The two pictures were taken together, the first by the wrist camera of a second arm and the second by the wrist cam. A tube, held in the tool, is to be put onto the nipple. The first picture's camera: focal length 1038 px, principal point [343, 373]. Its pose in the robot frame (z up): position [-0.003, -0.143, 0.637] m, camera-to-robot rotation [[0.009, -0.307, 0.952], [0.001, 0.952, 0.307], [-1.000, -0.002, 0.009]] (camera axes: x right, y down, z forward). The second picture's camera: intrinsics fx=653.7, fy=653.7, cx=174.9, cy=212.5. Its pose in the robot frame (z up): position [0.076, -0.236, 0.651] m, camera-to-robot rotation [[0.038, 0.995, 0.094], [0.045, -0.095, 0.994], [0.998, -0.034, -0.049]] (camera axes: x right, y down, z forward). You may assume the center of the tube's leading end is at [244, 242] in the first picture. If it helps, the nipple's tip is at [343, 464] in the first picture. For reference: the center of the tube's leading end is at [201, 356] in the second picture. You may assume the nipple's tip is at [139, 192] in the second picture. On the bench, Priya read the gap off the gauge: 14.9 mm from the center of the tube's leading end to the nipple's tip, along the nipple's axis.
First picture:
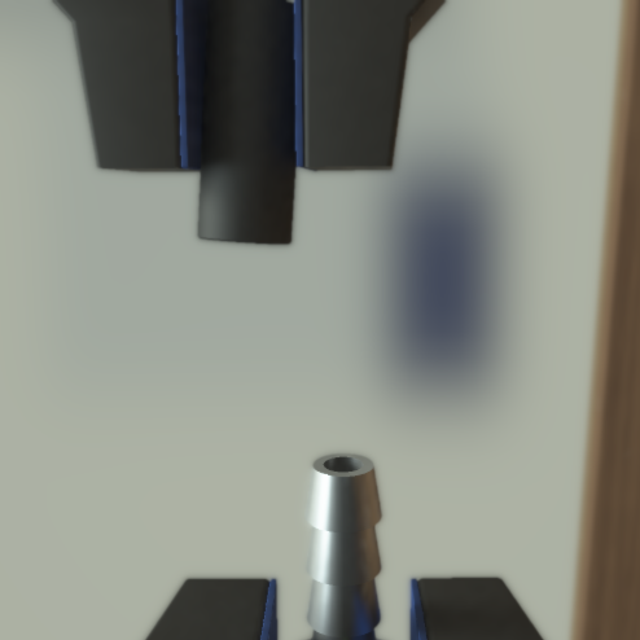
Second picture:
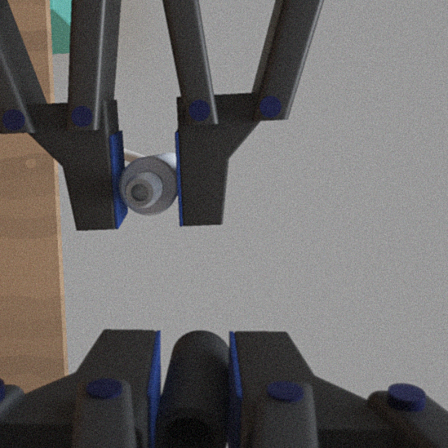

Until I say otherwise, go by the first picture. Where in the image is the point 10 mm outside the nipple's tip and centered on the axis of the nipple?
[342, 358]
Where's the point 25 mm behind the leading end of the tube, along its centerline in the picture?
[257, 11]
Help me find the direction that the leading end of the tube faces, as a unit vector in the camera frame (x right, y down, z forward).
[-0.07, 0.99, 0.15]
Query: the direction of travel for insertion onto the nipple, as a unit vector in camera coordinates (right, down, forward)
[0.00, 0.95, 0.30]
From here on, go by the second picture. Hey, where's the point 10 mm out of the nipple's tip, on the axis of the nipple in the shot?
[134, 196]
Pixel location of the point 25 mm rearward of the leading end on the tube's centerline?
[189, 438]
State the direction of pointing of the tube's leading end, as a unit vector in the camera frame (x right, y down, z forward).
[0.11, -0.25, 0.96]
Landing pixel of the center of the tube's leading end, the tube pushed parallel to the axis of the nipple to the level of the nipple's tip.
[201, 333]
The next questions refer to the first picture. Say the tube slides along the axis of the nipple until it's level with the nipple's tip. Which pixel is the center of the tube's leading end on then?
[248, 368]
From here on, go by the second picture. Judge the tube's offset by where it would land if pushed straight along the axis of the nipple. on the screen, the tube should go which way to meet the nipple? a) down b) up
b
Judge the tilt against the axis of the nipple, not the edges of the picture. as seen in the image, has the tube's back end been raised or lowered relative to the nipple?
it's been lowered.
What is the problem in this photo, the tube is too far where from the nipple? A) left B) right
B
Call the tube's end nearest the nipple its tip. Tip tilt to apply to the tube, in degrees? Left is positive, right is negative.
+4°
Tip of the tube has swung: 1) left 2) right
2
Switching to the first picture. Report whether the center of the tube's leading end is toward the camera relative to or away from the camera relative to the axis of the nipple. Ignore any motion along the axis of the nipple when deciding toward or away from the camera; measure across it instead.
Away
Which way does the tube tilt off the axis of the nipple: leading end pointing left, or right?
Left
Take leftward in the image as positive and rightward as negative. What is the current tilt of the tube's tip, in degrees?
5°
